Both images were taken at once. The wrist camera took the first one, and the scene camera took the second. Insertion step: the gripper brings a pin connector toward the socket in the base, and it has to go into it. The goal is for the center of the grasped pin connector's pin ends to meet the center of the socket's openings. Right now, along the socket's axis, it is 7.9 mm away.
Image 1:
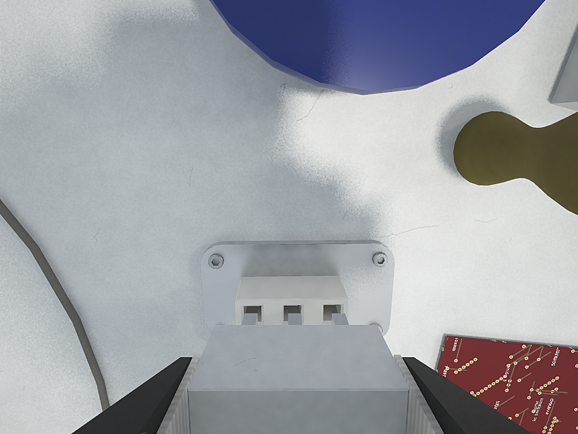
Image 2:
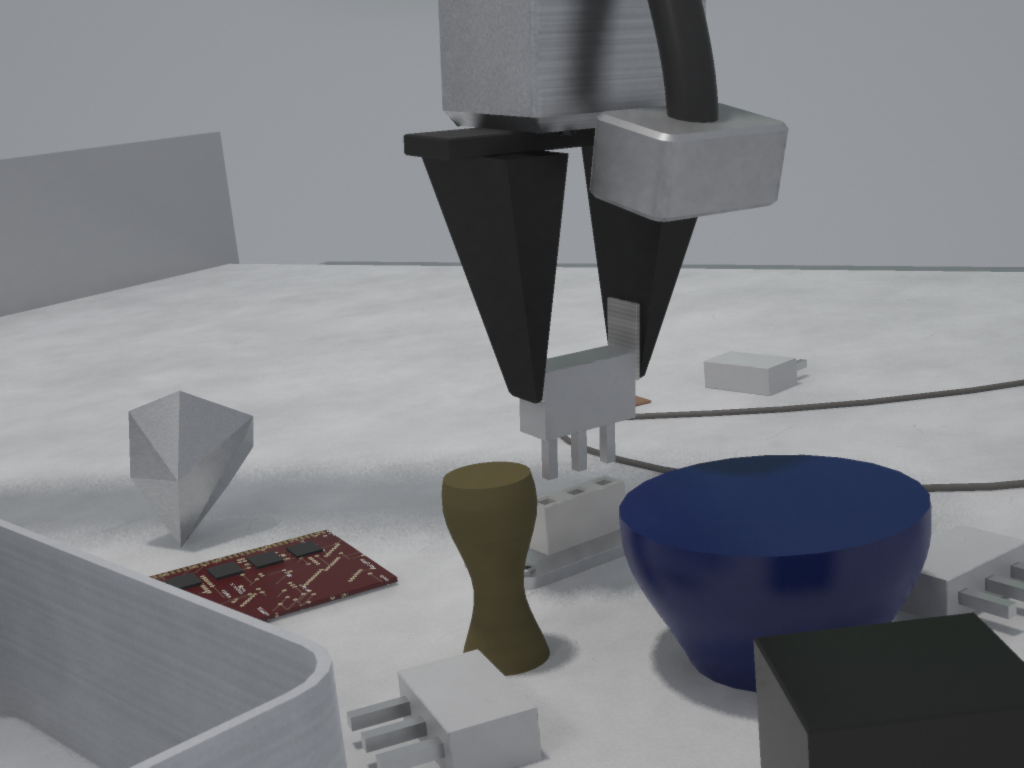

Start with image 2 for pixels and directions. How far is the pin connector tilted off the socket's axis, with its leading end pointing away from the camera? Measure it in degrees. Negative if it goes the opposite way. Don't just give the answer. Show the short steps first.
If it were straight, the pin connector would be seen about 73° from end-on
It's seen about 71° from end-on
Its back end leans 73 - 71 = 2° nearer to the camera, so its leading end points further from the camera
So: 2

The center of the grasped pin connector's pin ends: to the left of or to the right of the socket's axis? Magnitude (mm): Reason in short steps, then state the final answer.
Leading end at (579,469), socket at (575,490)
Gap along the axis ≈ 7.9 mm
Pushed straight in, it lands at (581,492)
Its miss has a component of 5.4 px to the right
Scale that way ≈ 3.08 px/mm
Offset = 5.4 / 3.08 = 1.8 mm
So: Right, 1.8 mm

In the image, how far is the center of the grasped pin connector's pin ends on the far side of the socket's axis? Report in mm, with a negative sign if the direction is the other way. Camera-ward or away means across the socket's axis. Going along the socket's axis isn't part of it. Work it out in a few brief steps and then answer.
Image 2: leading end at (579,469), socket at (575,490)
Image 1: leading end at (294,319), socket at (292,314)
Let g be the gap along the axis, d the offset away from image 2's camera, and s the offset to the right in image 2
s ≈ 1.8 mm
In image 2 it looks 6.7 mm out along the axis: 0.95 g + 0.31 d = 6.7
In image 1 it looks 0.5 mm across the axis (right is positive): -0.67 d - 0.74 s = 0.5
Solving: g = 7.9 mm, d = -2.7 mm
So: -2.7

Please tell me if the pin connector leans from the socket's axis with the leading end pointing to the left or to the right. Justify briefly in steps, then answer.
Leading end at (579,469)
30 mm back along its center line: (577,379)
If it were straight, that would be at (571,379)
The difference has a component of 6.6 px to the right
At about 3.16 px/mm, that's 6.6 / 3.16 = 2.1 mm
Its back end leans asin(2.1 / 30) = 4° that way, so its leading end points to the left
So: Left
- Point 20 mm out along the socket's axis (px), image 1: (295,358)
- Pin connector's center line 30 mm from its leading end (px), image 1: (297,395)
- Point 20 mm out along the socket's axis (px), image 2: (570,431)
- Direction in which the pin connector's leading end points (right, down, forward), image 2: [0.03, 0.96, 0.27]
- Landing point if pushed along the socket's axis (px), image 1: (293,304)
